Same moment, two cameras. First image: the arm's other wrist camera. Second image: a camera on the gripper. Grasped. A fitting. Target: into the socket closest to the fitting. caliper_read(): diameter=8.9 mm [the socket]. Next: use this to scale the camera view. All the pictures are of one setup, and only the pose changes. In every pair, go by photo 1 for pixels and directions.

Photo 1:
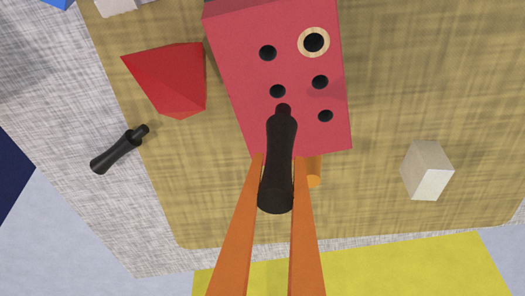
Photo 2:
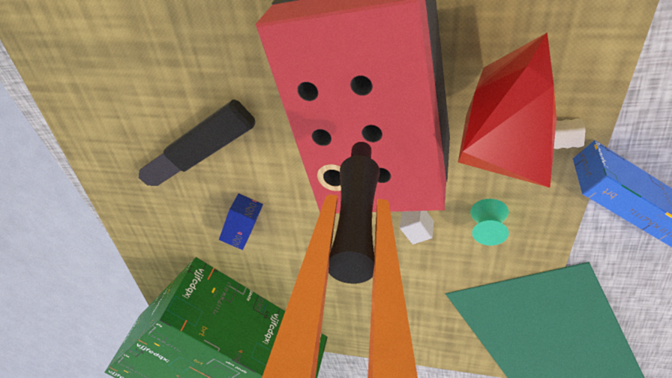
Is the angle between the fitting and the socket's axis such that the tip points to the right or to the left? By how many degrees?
Right, 6.7 degrees
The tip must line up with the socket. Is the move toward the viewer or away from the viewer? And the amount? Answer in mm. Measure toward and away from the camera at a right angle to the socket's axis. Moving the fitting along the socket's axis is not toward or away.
Toward, 1.8 mm
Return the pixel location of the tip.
[283, 109]
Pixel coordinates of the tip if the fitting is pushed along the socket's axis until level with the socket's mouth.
[281, 93]

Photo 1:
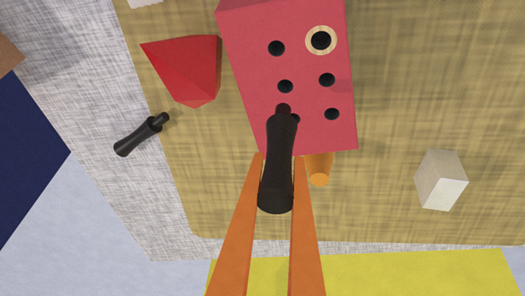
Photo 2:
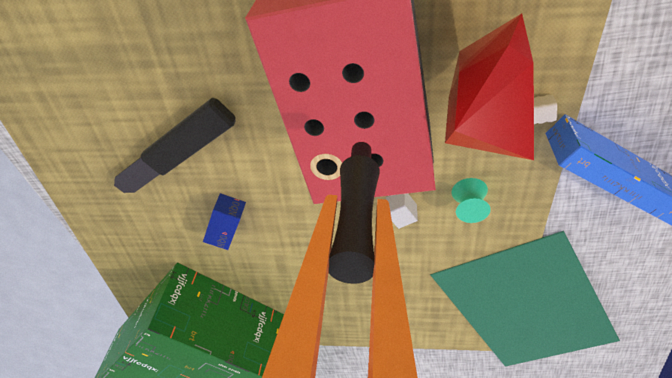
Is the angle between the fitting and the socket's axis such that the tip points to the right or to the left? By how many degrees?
0.0 degrees
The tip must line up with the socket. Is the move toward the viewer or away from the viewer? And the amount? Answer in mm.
0.0 mm
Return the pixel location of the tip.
[283, 109]
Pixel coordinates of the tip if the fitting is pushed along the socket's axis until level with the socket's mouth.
[285, 86]
